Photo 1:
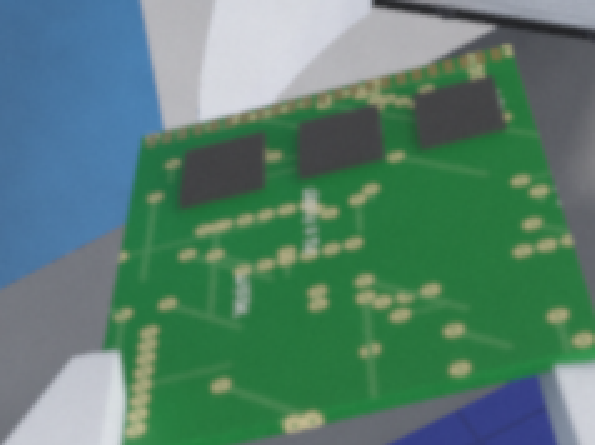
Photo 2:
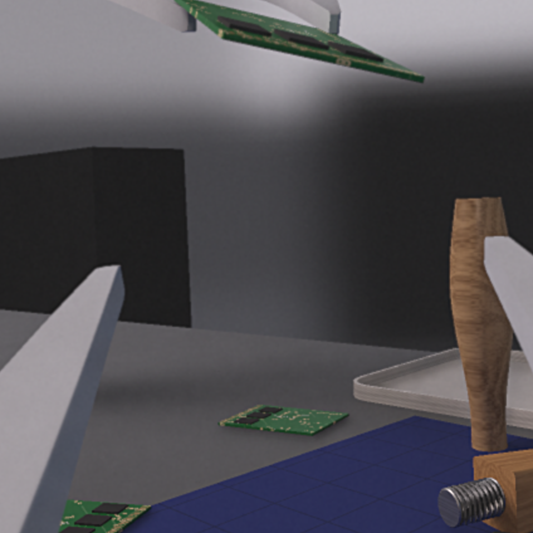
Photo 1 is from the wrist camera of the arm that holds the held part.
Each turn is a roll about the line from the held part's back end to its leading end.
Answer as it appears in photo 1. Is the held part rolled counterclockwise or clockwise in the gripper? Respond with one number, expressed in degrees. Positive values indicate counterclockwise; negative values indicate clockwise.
11.2
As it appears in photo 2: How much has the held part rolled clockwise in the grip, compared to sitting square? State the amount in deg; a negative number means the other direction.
11.2
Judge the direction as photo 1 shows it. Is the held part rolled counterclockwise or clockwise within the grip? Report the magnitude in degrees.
11.2° counterclockwise
